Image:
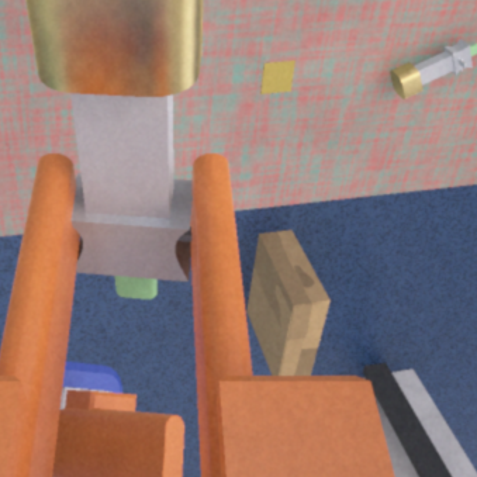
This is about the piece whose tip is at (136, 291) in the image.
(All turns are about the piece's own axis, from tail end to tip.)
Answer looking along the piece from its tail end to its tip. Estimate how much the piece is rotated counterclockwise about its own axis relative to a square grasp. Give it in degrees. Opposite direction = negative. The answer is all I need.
-6.7
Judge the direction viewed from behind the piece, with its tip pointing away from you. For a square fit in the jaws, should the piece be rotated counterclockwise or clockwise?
Counterclockwise
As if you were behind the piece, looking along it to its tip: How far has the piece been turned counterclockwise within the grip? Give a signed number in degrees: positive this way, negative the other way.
-6.7
